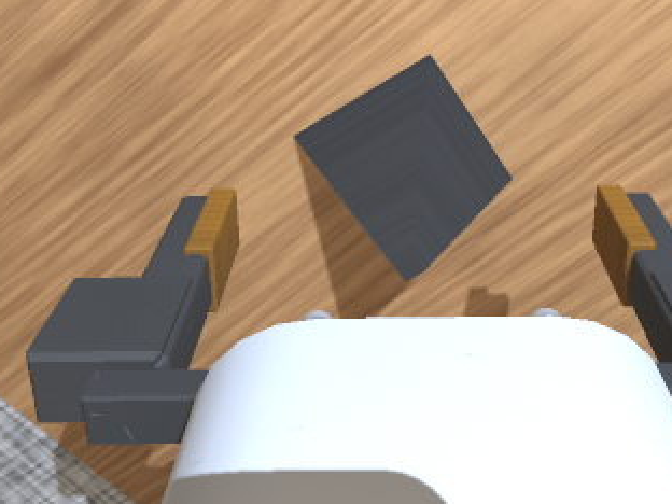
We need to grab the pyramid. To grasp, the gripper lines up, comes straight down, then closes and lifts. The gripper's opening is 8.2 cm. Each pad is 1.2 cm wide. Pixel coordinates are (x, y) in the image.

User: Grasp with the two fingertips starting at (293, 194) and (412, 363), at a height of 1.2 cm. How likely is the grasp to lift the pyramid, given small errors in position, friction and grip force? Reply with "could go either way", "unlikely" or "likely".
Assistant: unlikely
